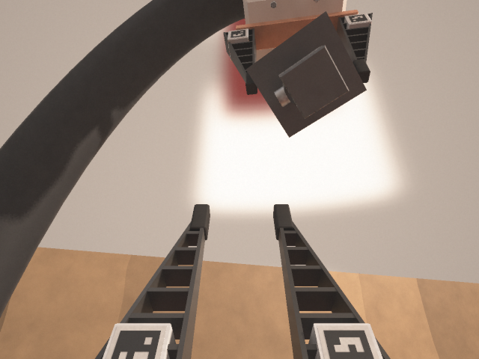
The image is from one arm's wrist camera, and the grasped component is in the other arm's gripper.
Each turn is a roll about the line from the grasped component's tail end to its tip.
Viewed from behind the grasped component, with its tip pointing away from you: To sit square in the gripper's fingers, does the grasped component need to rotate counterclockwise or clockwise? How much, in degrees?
Counterclockwise, 28°
